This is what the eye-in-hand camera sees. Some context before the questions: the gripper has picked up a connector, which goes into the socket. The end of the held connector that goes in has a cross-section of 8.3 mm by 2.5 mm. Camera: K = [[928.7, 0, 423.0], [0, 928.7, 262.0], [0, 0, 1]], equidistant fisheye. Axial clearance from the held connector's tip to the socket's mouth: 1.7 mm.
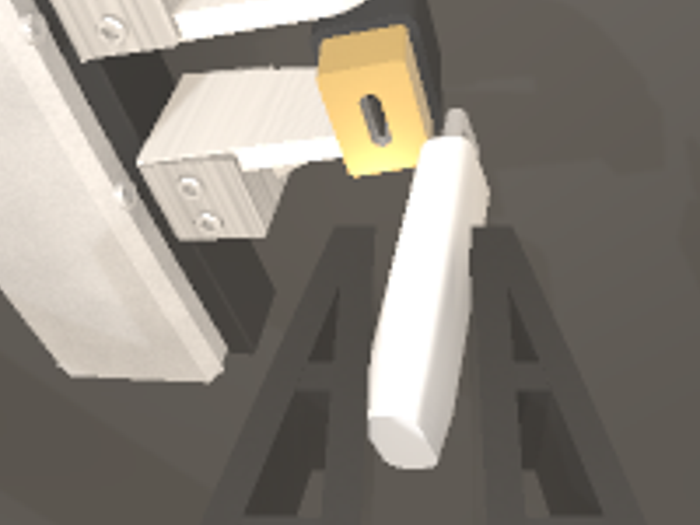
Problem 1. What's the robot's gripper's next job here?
Swing the connector's rear end 9 degrees right, pivoting on its tip. Turn it 6 degrees clockwise, as seen from its rear end. Move the connector 11.1 mm left. Then push it straight in.
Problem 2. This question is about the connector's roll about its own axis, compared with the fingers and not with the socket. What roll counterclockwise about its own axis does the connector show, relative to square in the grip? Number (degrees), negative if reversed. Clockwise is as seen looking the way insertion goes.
18
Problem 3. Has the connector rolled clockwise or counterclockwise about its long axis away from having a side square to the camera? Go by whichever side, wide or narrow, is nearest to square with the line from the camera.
Counterclockwise
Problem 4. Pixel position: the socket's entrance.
x=375, y=121
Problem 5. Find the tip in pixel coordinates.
x=463, y=132
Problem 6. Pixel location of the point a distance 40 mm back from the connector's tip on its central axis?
x=409, y=397
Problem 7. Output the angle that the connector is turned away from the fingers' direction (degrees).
9 degrees
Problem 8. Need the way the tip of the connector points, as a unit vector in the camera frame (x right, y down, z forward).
[0.16, -0.74, 0.65]
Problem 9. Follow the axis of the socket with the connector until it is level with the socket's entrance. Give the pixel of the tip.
x=463, y=123
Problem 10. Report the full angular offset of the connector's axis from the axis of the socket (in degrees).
9 degrees
